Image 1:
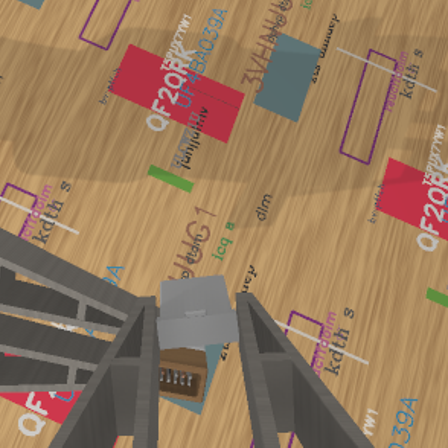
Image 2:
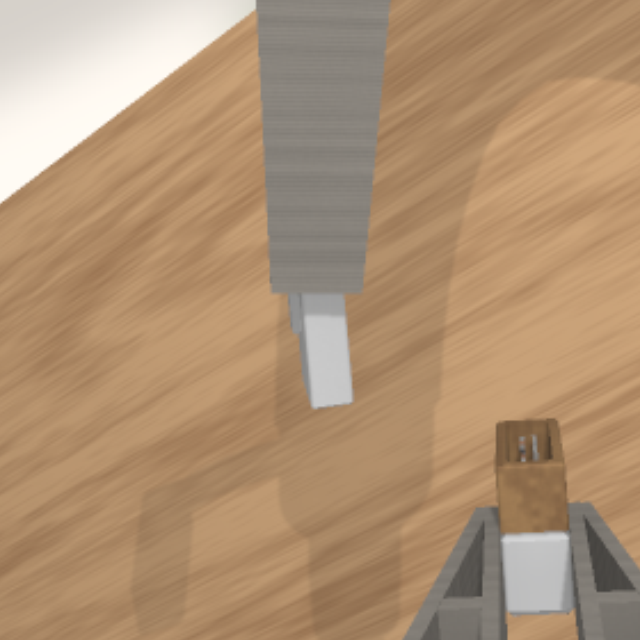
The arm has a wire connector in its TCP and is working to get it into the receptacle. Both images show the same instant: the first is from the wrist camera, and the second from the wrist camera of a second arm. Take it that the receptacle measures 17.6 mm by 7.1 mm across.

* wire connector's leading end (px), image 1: [193, 289]
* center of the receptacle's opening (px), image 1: [169, 380]
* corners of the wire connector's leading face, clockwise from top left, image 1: [159, 280], [223, 273], [226, 297], [162, 304]
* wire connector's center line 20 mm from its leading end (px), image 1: [197, 324]
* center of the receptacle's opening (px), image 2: [528, 440]
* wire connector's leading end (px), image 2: [327, 391]
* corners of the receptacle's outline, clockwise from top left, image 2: [505, 423], [548, 421], [553, 459], [506, 462]
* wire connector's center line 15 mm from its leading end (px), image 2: [318, 300]
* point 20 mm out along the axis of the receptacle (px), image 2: [519, 317]
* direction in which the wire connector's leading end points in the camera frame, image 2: [0.08, 0.99, 0.10]
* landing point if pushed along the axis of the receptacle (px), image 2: [332, 448]
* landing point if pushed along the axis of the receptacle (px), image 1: [191, 275]
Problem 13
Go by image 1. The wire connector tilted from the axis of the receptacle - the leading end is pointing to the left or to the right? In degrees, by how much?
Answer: 0 degrees
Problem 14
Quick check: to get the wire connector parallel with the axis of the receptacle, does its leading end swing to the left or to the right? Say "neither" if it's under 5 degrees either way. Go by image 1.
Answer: neither
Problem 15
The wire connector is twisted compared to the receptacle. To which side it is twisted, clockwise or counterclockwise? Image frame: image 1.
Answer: Counterclockwise
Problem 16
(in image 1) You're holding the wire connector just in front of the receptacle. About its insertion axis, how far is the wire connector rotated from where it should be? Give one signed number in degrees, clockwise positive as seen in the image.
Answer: -16°
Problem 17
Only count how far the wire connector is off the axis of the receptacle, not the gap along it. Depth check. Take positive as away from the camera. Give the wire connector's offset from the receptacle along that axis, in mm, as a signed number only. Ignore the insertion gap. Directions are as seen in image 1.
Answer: -31
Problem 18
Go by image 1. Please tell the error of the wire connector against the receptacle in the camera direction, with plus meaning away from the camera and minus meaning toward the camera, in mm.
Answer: -31 mm
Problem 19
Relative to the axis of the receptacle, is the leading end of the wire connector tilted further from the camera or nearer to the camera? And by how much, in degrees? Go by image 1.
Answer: 0 degrees
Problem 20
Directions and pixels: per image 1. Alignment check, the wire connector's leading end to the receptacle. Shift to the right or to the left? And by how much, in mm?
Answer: left, 8 mm
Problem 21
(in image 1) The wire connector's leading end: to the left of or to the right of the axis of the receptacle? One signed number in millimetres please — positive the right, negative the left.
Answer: +8
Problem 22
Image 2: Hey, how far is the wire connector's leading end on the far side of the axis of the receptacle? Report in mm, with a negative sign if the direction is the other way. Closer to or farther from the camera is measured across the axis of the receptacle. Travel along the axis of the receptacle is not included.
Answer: +5
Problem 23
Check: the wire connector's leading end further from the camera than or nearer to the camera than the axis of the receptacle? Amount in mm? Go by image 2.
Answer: further, 5 mm
